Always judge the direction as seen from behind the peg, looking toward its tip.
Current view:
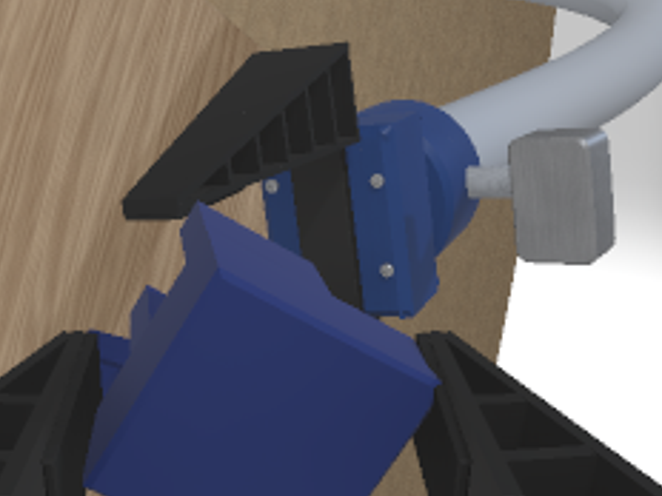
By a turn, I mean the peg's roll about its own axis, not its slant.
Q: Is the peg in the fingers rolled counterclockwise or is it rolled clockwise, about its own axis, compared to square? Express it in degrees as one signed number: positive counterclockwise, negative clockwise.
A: -31
